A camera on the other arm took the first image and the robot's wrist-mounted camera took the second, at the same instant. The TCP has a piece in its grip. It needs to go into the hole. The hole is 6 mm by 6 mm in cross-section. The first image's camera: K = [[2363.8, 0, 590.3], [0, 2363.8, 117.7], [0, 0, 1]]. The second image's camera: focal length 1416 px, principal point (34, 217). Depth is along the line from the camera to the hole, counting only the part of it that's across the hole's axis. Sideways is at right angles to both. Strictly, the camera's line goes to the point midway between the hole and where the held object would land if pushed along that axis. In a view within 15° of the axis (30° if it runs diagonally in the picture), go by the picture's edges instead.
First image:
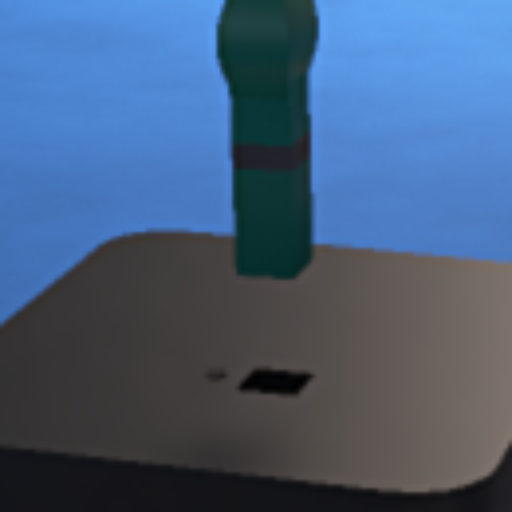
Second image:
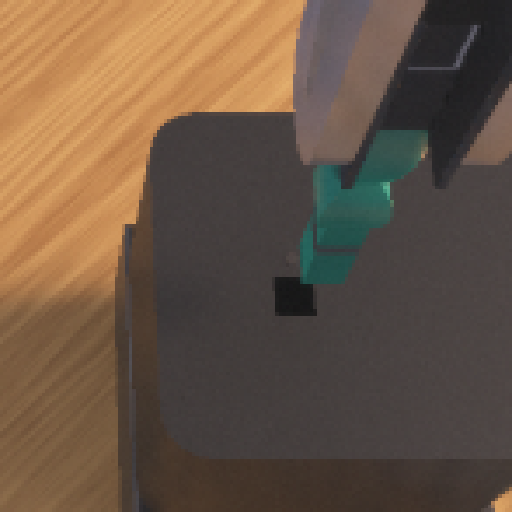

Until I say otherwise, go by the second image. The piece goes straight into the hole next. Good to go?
Not yet. Shift the piece 1.2 mm to the left and 1.4 mm toward the viewer. Then push it straight in.
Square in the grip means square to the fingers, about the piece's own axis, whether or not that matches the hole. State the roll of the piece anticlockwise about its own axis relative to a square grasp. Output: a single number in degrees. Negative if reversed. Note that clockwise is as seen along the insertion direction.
0
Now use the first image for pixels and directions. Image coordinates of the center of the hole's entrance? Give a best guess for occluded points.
(275, 381)
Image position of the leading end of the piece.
(275, 268)
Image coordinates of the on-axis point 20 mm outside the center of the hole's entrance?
(276, 179)
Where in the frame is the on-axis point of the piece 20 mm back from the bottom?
(269, 62)
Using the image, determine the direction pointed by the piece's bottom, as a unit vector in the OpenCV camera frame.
[-0.01, 0.96, 0.27]
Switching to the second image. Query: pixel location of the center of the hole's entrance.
(294, 296)
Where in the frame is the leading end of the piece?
(320, 265)
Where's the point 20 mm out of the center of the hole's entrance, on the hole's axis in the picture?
(321, 244)
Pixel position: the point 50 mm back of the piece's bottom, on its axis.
(402, 85)
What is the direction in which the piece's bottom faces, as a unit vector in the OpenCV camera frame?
[0.00, 0.43, 0.90]
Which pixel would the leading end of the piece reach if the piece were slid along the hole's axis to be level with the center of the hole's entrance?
(306, 292)
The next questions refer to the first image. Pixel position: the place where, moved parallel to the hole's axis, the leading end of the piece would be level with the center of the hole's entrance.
(274, 374)
